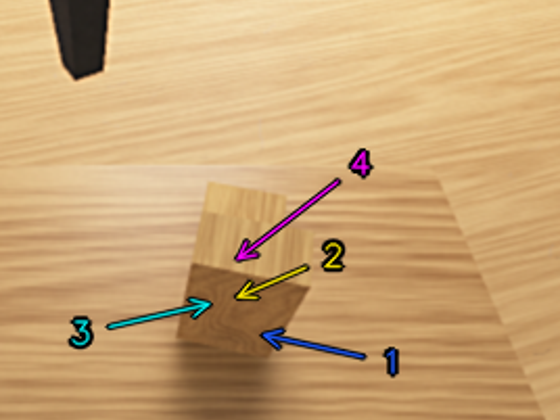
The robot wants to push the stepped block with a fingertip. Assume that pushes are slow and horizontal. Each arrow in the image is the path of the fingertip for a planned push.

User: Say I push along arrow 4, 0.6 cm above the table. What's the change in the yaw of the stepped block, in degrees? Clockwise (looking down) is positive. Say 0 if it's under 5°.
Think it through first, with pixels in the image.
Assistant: The push goes from (337, 181) to (238, 258).
In the image, it goes mostly left.
The center of mass is at (237, 276). Projected to the push's height, it's at (230, 298).
The push's line passes above the center of mass.
Pushing left, above the center of mass, turns it counterclockwise.
Answer: -37
